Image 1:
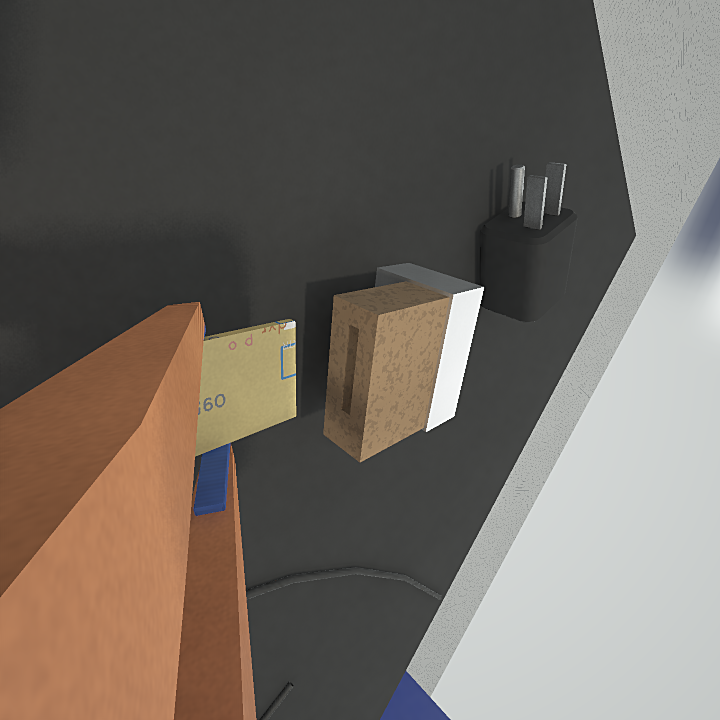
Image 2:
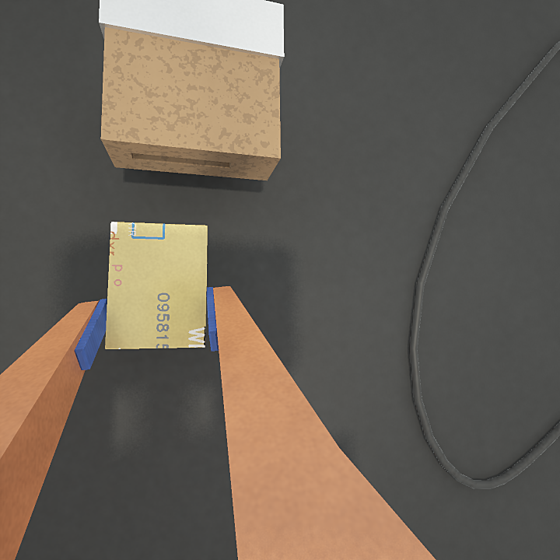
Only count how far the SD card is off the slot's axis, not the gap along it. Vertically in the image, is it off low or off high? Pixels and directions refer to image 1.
High
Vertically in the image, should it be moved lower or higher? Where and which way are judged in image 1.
Lower
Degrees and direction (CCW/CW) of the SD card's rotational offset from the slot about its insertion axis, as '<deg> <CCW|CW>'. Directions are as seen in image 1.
5 CCW
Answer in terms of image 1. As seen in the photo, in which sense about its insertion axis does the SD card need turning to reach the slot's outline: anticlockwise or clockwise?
clockwise
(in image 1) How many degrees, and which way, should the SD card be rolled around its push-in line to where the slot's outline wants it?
5° clockwise.
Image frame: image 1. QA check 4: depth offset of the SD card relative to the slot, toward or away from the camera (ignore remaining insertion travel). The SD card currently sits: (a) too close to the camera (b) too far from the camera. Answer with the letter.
a
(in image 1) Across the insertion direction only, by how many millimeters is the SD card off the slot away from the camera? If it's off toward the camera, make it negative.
-2.3 mm
